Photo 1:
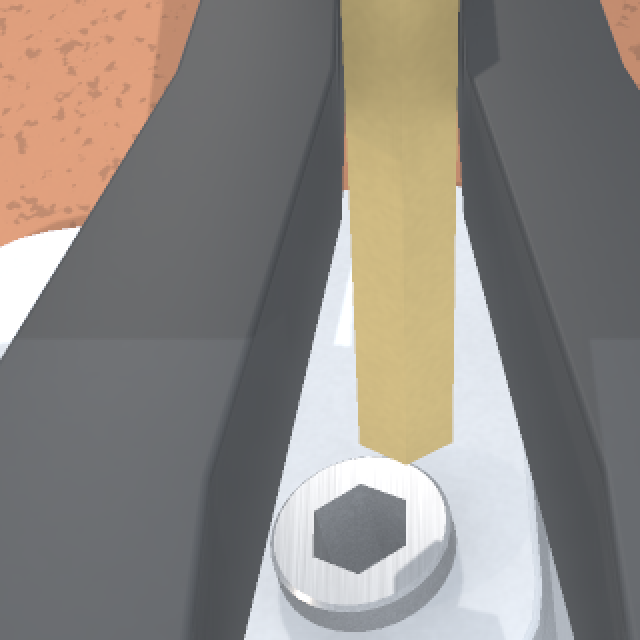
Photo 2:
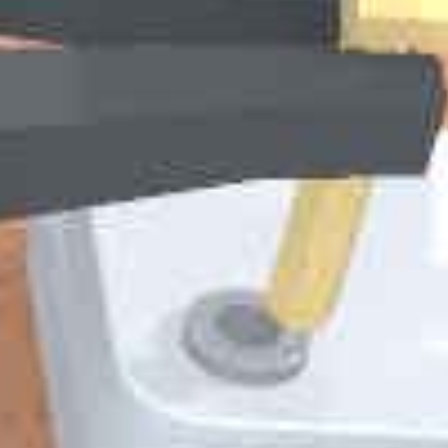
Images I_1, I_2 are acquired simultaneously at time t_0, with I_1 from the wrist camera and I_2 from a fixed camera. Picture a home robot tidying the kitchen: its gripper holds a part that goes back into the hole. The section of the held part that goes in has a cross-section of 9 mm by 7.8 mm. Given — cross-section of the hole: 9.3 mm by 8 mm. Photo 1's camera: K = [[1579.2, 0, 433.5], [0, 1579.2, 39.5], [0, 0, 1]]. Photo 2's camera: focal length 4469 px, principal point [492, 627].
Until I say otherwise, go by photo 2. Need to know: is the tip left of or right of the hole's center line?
right
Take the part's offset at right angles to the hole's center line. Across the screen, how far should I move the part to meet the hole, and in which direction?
5 mm to the left
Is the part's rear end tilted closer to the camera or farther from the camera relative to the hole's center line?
closer
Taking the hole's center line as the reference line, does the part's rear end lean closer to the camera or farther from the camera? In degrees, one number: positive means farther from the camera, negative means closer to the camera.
-9
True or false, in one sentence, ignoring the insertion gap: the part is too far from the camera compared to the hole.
False, it is not too far from the camera.
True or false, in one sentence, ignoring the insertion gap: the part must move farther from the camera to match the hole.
True, it must move farther from the camera.
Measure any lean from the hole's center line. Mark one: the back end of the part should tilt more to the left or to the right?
left
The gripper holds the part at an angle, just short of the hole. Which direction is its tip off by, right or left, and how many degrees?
Left, 2 degrees
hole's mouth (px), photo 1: [359, 527]
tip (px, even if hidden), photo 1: [405, 426]
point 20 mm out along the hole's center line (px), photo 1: [311, 370]
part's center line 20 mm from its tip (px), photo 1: [403, 256]
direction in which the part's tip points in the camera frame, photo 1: [0.00, 0.80, 0.60]
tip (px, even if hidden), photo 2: [298, 309]
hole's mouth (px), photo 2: [249, 326]
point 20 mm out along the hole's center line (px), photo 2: [279, 199]
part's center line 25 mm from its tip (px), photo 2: [339, 169]
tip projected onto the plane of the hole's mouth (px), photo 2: [286, 356]
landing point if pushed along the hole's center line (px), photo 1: [420, 482]
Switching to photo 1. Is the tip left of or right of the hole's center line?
right
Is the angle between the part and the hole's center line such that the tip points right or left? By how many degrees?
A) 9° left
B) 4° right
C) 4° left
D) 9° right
A
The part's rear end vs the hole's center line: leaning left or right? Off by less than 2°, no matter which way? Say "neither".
right
